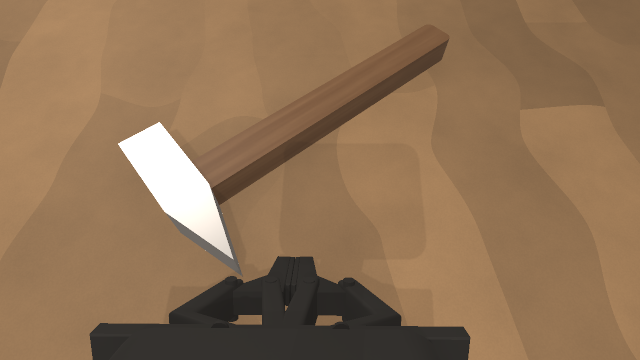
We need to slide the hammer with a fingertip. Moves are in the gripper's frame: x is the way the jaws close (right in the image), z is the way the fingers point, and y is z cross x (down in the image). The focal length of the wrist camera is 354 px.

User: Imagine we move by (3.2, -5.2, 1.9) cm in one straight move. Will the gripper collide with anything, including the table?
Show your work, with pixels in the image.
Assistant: Path of the gripper's tip: (295, 266) to (363, 150)
Height above the table: 0.4 cm to 2.6 cm
Nothing is in the way.
Answer: No
